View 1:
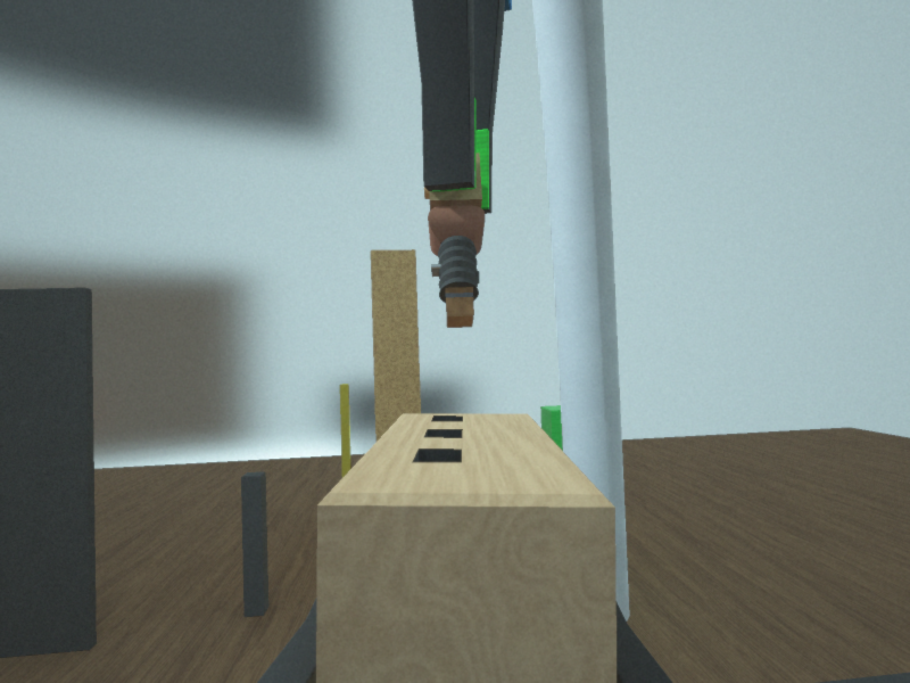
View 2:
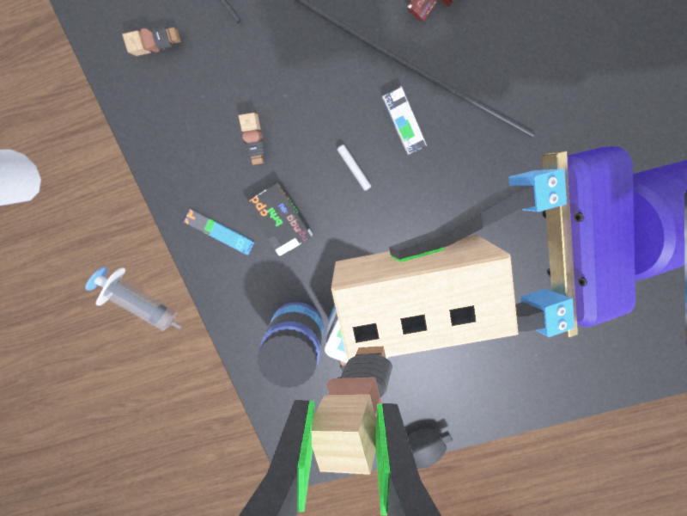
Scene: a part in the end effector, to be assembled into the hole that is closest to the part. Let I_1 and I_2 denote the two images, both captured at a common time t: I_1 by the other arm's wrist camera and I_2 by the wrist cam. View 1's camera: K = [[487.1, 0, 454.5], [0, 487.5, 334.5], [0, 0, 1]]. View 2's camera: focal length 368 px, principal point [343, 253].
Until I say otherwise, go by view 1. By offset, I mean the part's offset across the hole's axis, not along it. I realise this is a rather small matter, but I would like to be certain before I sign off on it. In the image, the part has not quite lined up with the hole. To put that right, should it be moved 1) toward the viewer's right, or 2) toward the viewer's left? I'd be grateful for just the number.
2

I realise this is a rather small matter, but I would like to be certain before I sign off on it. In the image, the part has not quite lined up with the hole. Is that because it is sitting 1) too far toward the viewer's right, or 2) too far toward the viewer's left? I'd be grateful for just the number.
1

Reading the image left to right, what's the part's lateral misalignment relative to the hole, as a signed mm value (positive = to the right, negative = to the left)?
+3.0 mm

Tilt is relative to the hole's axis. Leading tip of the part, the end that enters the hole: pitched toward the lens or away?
Toward the lens

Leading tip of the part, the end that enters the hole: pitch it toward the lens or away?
Away

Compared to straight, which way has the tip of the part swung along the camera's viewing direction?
Toward the camera

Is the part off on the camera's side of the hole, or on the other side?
the camera's side

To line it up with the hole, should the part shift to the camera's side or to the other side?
the other side

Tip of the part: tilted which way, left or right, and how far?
2° to the right
